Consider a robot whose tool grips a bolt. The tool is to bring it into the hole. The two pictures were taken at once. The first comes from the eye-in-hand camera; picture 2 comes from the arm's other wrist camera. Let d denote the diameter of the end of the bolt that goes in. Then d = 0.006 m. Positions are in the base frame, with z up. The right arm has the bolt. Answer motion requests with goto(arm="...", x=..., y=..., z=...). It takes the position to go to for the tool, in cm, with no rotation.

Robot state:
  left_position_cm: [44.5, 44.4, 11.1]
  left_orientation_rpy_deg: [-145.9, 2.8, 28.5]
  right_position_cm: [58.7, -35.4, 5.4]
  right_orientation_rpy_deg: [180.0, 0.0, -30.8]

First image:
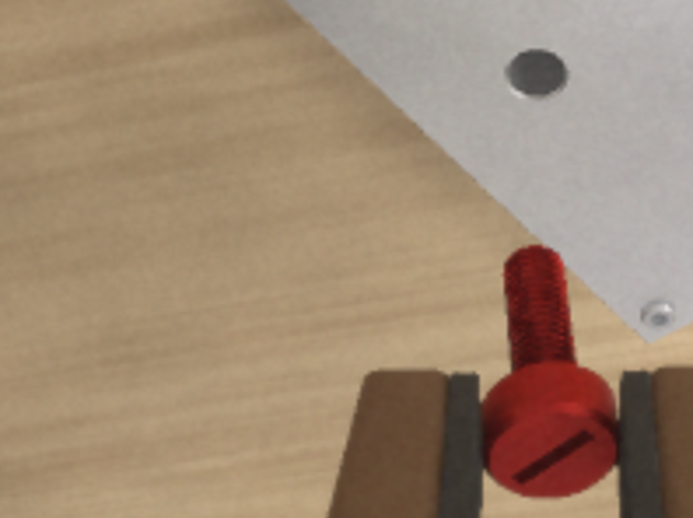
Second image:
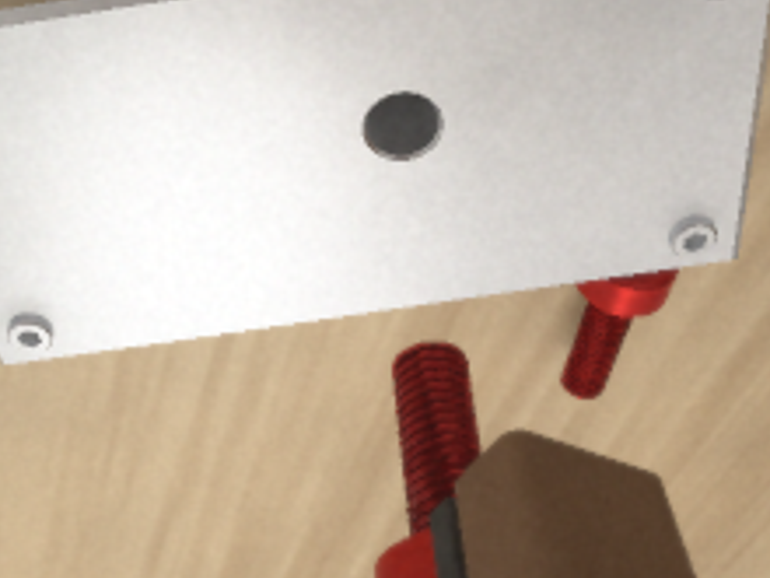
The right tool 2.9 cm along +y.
goto(arm="right", x=58.7, y=-32.5, z=5.4)
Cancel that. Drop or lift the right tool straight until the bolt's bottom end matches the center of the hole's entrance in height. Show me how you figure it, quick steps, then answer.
Now at [58.7, -35.4, 5.4]
Move by [0.0, 0.0, -3.0]
x: 58.7 + 0.0 = 58.7
y: -35.4 + 0.0 = -35.4
z: 5.4 - 3.0 = 2.4
Answer: goto(arm="right", x=58.7, y=-35.4, z=2.4)
